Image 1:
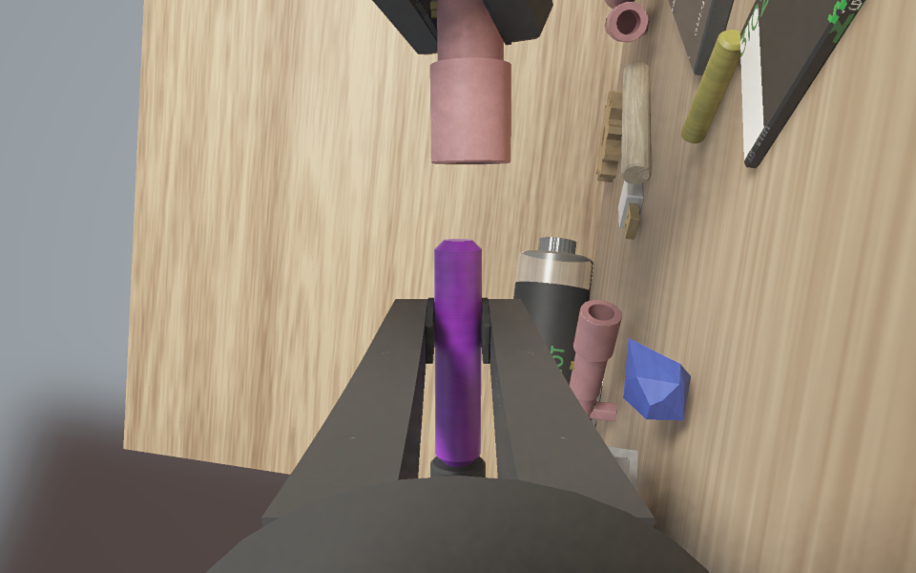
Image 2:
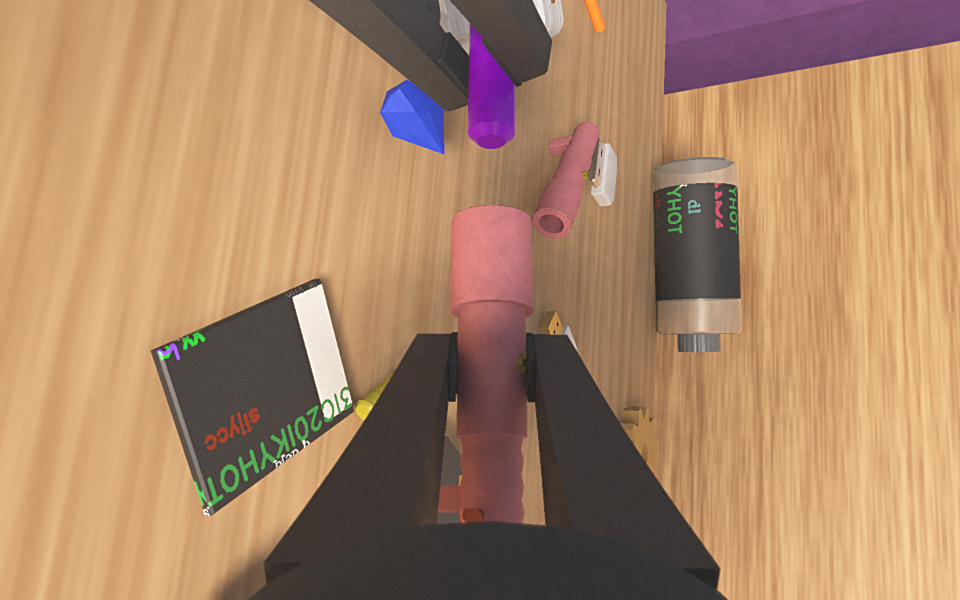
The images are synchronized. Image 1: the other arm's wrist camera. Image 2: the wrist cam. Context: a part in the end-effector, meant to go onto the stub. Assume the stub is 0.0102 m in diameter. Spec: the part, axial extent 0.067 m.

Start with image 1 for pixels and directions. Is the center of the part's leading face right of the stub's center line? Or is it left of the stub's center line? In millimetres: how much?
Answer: 2.8 mm right
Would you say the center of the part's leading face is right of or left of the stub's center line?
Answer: Right
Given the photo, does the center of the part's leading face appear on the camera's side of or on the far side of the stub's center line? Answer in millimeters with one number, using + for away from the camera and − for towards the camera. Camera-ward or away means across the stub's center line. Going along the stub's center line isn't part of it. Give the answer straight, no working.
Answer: 4.3
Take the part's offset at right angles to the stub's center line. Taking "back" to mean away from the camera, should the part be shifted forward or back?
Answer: forward
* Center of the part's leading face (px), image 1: (470, 163)
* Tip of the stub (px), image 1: (457, 239)
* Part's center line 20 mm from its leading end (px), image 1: (470, 67)
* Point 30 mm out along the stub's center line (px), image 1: (457, 94)
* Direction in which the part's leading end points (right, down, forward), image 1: [0.01, 0.99, 0.15]
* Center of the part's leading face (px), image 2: (491, 221)
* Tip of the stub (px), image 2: (491, 142)
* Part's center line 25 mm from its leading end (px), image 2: (491, 333)
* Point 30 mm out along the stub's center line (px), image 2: (490, 274)
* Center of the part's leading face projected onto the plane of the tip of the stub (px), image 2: (492, 153)
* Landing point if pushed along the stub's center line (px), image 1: (470, 238)
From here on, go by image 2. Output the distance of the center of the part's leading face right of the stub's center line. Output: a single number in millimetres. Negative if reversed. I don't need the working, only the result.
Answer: 0.2
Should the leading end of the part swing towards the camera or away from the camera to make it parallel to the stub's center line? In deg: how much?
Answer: 0°
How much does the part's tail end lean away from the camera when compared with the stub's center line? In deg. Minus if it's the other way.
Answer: 0
